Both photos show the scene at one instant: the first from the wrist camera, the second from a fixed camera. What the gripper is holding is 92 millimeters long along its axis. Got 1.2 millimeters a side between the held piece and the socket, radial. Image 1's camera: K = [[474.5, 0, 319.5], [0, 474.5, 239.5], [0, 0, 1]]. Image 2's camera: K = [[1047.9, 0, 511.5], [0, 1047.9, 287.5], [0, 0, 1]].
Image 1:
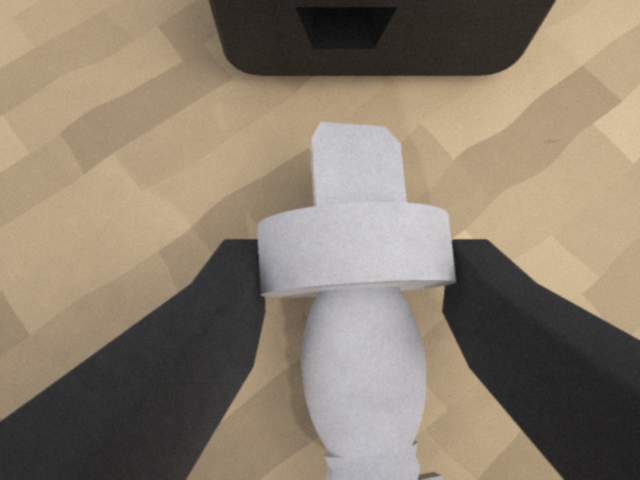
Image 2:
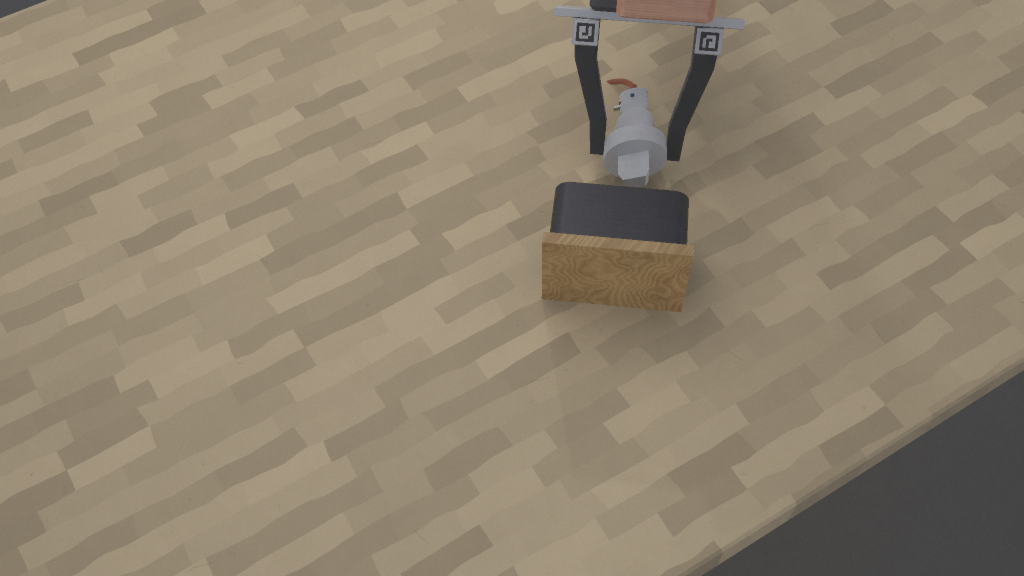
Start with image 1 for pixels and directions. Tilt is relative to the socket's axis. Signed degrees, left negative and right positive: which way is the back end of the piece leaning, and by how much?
+3°

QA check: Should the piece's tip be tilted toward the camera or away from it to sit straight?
The tip should be tilted 7° away from the camera.

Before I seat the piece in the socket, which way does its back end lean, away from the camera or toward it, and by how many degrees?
Away from the camera, by 7 degrees.

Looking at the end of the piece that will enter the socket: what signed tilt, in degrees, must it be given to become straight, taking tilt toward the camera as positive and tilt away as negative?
-7°

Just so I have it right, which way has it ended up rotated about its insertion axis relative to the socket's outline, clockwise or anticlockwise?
Clockwise
